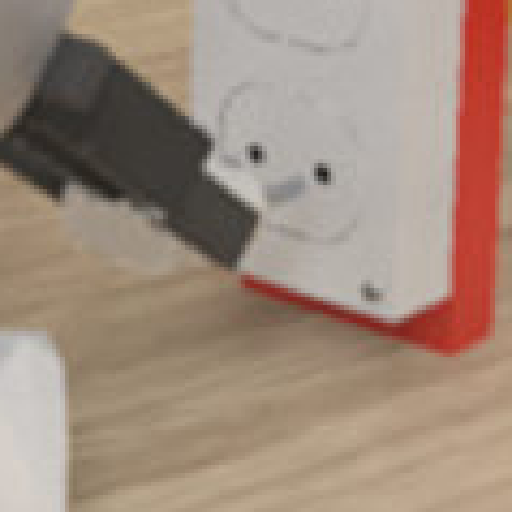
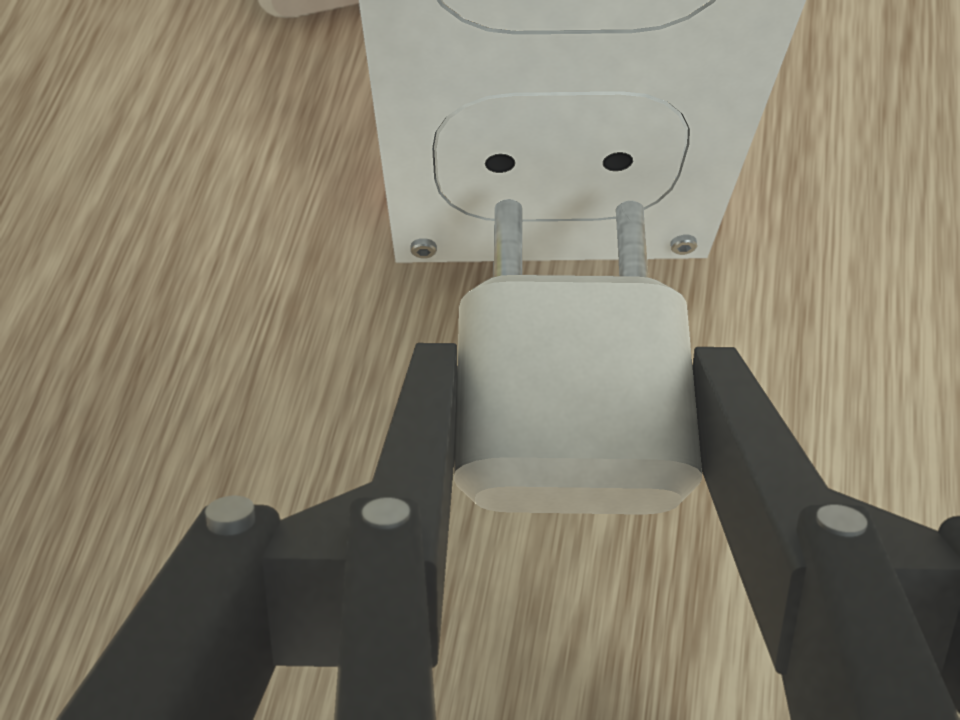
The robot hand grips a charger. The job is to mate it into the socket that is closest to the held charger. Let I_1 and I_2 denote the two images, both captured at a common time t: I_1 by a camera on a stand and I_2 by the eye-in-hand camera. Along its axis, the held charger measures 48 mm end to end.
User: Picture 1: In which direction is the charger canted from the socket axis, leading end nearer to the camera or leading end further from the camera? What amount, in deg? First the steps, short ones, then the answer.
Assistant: If it were straight, the charger would be seen about 43° from end-on
It's seen about 45° from end-on
Its back end leans 45 - 43 = 2° further from the camera, so its leading end points nearer to the camera
=> nearer, 2 deg
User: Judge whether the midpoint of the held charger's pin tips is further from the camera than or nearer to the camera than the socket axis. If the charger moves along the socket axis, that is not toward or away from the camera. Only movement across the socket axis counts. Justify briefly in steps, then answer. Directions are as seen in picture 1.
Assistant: Picture 1: leading end at (267, 174), socket at (289, 163)
Picture 2: leading end at (568, 206), socket at (559, 162)
Let g be the gap along the axis, d the offset away from picture 1's camera, and s the offset downward in picture 1
s ≈ 0.5 mm
In picture 1 it looks 5.1 mm out along the axis: 0.68 g + 0.73 d = 5.1
In picture 2 it looks 1.1 mm across the axis (right is positive): -0.92 d + 0.39 s = 1.1
Solving: g = 8.6 mm, d = -1.0 mm
=> nearer
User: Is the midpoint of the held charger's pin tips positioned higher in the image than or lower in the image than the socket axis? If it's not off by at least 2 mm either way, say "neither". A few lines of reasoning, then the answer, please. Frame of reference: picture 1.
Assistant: Leading end at (267, 174), socket at (289, 163)
Gap along the axis ≈ 8.6 mm
Pushed straight in, it lands at (292, 165)
Its miss has a component of 2.5 px toward the bottom of the picture
Scale that way ≈ 4.56 px/mm
Offset = 2.5 / 4.56 = 0.5 mm
=> neither
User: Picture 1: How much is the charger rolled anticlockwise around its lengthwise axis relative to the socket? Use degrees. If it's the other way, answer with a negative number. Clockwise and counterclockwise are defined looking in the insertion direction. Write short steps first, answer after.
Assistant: Across its leading end, its midline runs from (267, 183) to (268, 165)
Matched to the socket, that would run from (267, 183) to (268, 165)
So it's rolled about 0°
=> 0
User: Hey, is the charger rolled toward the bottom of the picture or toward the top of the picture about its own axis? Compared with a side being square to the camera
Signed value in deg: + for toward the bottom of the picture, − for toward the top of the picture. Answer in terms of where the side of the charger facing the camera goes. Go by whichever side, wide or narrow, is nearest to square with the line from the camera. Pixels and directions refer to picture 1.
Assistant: 28
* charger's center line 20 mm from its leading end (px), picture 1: (204, 197)
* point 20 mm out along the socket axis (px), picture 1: (229, 186)
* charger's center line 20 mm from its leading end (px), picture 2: (572, 316)
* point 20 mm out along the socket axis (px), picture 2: (566, 267)
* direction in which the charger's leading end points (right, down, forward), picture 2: [0.02, -0.89, 0.46]
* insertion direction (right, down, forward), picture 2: [-0.02, -0.89, 0.45]
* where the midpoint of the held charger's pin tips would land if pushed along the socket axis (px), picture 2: (565, 162)
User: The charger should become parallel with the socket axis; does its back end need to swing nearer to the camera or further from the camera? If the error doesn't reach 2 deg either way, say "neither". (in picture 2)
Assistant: neither
